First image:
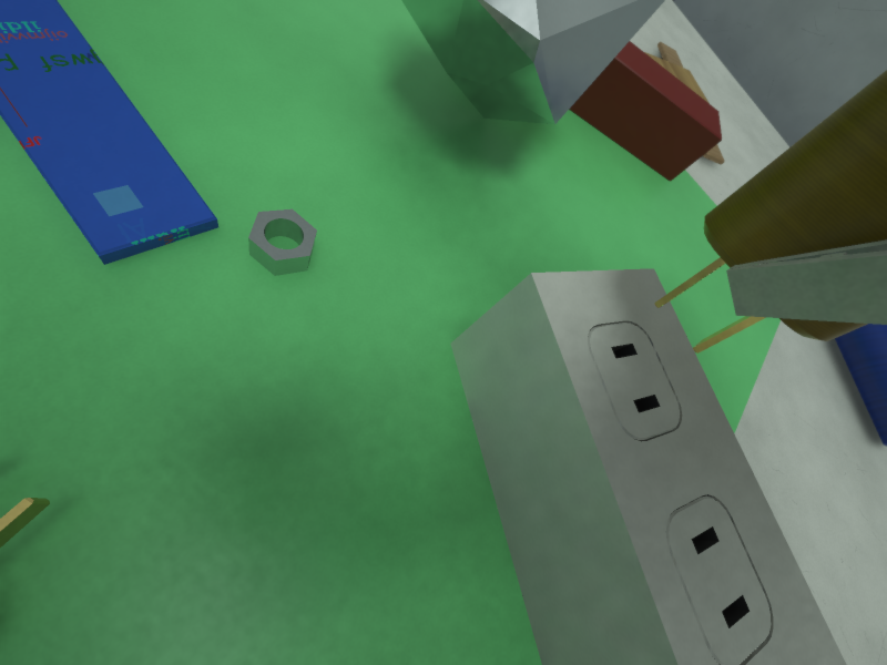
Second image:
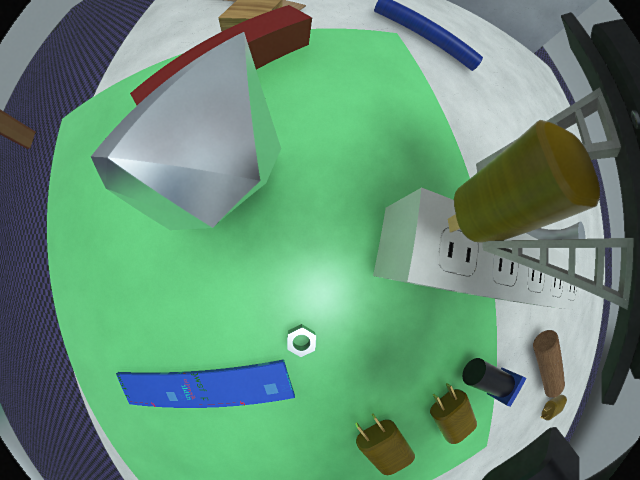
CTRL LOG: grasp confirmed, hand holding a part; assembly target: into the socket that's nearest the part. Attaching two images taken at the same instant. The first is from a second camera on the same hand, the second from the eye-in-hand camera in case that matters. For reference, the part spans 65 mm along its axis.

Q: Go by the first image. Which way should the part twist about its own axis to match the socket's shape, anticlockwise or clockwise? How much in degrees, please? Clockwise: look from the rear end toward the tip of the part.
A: 15° clockwise
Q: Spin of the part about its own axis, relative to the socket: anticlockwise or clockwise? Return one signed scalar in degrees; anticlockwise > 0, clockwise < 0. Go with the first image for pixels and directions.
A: 15
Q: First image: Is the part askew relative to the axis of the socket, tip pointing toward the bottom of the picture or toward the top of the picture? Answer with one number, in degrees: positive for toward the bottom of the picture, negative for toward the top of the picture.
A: 8
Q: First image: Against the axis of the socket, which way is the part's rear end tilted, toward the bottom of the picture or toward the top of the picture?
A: Up
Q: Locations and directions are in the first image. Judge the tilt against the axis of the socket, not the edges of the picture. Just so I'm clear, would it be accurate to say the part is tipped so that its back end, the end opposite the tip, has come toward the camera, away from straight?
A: No
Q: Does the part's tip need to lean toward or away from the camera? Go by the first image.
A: It needs to lean away from the camera.
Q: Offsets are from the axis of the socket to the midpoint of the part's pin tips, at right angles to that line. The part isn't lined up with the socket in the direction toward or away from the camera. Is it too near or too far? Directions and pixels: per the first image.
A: Too far
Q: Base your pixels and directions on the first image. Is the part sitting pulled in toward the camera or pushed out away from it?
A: Pushed out away from the camera, 11.5 mm.
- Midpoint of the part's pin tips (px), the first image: (679, 324)
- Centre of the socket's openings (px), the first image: (635, 376)
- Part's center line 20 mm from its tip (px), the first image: (770, 269)
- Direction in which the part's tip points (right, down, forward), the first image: [-0.42, 0.52, 0.74]
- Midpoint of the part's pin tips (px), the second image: (460, 225)
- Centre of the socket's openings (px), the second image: (459, 252)
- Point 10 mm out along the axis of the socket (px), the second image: (473, 251)
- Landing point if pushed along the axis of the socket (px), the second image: (450, 227)
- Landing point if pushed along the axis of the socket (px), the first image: (649, 337)
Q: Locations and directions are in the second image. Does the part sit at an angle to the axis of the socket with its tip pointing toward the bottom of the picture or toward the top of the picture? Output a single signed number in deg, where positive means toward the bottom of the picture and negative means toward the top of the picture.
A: 7
